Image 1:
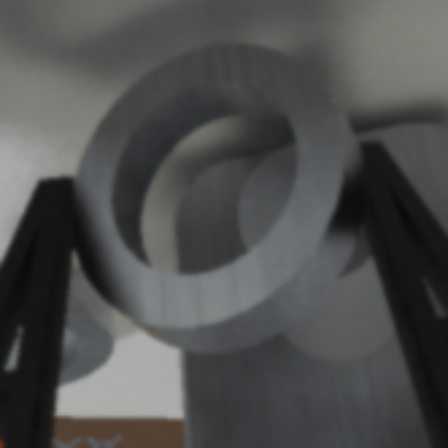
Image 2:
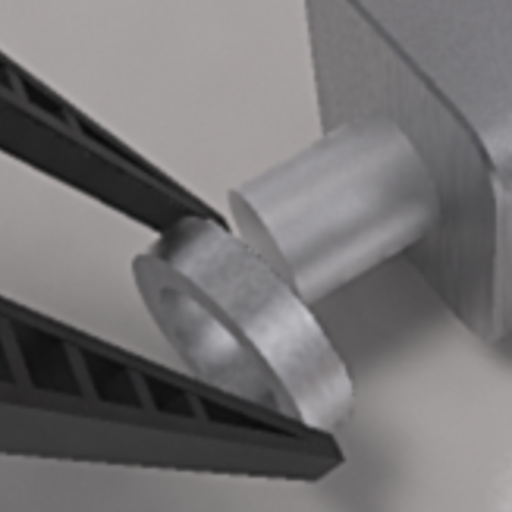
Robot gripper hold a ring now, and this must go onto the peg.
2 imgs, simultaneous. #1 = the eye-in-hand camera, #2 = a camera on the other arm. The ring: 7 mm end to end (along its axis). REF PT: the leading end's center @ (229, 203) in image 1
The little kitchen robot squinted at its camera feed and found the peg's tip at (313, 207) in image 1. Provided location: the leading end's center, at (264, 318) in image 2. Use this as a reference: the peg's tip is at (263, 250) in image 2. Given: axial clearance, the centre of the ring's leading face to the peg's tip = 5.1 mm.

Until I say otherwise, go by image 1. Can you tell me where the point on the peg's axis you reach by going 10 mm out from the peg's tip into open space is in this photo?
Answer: (299, 161)
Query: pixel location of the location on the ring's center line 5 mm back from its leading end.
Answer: (211, 182)
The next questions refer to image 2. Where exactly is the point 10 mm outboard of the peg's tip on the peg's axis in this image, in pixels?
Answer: (193, 291)
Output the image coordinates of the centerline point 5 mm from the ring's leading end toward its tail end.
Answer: (233, 345)
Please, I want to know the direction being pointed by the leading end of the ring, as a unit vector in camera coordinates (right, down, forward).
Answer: [0.68, -0.63, 0.37]
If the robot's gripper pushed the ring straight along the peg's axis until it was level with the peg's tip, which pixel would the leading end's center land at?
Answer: (300, 297)
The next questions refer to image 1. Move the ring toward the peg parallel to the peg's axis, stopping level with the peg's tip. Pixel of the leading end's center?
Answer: (239, 225)
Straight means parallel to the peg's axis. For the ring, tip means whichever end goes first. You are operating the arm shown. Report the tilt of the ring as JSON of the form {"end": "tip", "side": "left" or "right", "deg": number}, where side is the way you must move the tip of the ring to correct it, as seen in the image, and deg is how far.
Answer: {"end": "tip", "side": "left", "deg": 11.5}
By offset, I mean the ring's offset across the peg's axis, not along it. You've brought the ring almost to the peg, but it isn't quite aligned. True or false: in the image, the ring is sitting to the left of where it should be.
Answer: True
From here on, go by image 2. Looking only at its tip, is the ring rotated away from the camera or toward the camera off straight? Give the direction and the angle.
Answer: Away from the camera, 6.9°
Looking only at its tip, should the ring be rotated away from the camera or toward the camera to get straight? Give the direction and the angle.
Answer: Toward the camera, 6.9°
